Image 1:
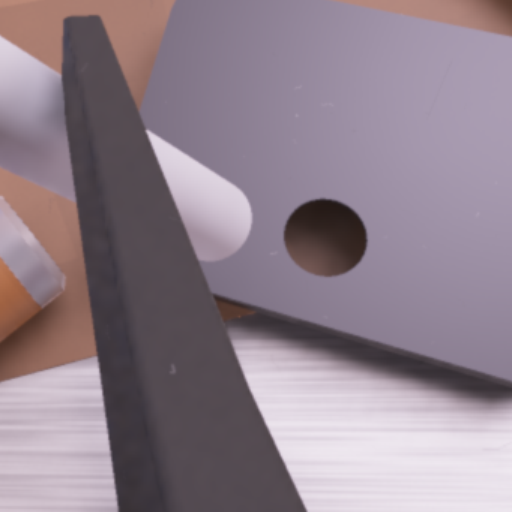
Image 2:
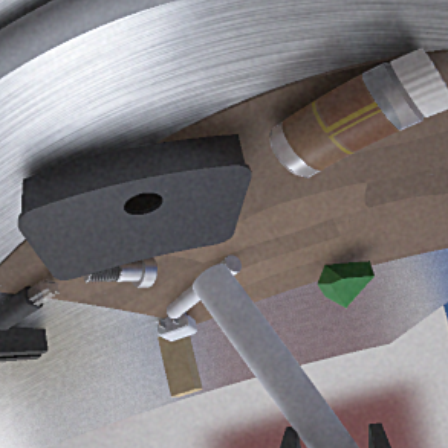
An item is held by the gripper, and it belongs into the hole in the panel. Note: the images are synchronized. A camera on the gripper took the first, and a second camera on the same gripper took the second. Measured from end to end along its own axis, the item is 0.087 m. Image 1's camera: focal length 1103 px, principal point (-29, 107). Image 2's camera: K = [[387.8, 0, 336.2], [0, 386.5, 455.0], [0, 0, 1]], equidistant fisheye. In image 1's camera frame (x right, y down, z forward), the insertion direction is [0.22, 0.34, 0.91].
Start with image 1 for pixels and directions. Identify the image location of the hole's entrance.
(325, 237)

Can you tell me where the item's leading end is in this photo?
(211, 220)

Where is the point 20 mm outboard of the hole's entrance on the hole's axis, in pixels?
(333, 211)

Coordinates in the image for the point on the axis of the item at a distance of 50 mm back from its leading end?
(59, 136)

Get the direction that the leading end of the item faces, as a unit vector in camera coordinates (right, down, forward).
[0.56, 0.29, 0.78]

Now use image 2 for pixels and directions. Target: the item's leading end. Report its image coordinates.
(209, 277)

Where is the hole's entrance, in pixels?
(143, 204)

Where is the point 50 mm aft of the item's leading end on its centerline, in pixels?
(295, 395)

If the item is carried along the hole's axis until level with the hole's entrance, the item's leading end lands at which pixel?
(190, 176)

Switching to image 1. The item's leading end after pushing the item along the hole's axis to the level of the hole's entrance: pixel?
(216, 274)

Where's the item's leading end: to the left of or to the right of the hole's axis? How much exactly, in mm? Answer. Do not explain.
Left, 21.6 mm

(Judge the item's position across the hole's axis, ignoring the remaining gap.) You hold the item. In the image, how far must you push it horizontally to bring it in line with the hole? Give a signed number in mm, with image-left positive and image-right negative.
-21.6 mm

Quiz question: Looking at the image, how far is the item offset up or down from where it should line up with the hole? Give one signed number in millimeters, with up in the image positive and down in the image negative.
-6.5 mm

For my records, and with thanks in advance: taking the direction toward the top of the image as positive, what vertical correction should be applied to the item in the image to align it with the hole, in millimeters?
+6.5 mm

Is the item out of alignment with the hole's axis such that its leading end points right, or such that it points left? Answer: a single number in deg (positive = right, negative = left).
21

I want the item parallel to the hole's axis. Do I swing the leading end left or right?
Left
